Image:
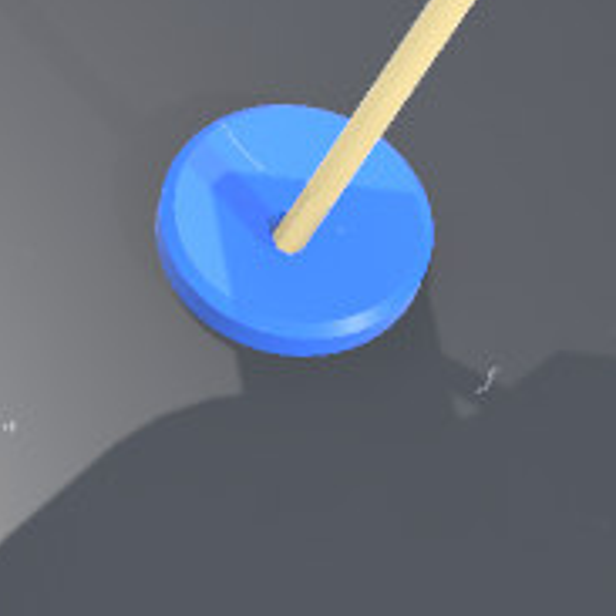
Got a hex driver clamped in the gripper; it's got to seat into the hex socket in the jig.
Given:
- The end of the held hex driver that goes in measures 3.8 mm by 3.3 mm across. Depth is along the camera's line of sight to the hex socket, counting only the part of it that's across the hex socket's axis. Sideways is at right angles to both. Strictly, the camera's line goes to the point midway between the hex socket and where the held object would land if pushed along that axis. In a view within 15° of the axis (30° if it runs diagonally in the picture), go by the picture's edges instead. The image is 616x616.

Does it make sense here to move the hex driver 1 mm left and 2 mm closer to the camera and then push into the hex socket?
No. That move goes the wrong way. Tilt the hex driver's upper end 10 deg left and 12 deg closer to the camera, pivoting on its leading end. Shift the hex driver 1 mm left and 2 mm farther from the camera. Then slide it straight in.
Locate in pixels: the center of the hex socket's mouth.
(285, 226)
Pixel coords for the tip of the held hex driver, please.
(286, 243)
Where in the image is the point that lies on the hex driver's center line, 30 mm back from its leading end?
(398, 79)
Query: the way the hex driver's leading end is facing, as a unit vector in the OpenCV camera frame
[-0.25, 0.57, 0.78]
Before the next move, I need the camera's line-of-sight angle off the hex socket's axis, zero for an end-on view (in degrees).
32 deg
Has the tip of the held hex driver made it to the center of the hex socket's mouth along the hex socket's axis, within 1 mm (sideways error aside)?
yes
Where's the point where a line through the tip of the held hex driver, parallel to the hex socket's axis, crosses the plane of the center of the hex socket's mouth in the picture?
(285, 245)
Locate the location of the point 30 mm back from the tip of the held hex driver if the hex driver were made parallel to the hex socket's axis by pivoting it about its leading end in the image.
(337, 102)
